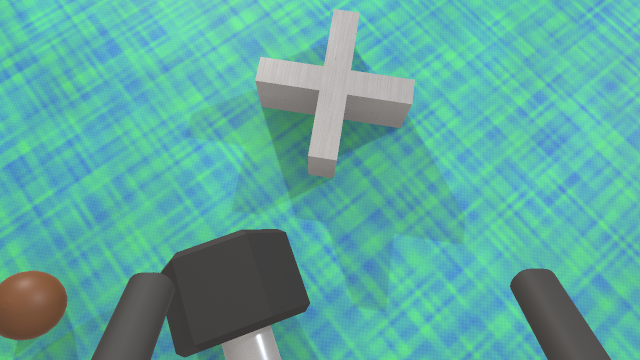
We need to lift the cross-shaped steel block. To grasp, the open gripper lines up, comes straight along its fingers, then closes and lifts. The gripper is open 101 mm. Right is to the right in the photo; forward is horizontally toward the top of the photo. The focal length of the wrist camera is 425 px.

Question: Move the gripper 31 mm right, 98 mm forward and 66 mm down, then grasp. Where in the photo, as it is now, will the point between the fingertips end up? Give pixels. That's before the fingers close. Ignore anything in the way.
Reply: [390, 95]

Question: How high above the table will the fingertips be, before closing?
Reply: 45 mm

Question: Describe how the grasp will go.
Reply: The fingers miss it, and close on air.

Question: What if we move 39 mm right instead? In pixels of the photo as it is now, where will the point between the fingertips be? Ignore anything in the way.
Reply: [470, 280]

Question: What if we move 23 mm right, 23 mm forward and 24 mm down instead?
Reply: [400, 220]

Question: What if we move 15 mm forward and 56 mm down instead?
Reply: [333, 252]

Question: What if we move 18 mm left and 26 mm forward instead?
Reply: [286, 197]

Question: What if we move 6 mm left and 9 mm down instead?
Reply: [323, 281]

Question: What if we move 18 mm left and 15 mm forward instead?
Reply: [284, 230]

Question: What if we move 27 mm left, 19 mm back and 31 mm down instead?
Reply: [262, 339]

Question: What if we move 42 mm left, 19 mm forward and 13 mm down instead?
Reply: [218, 225]
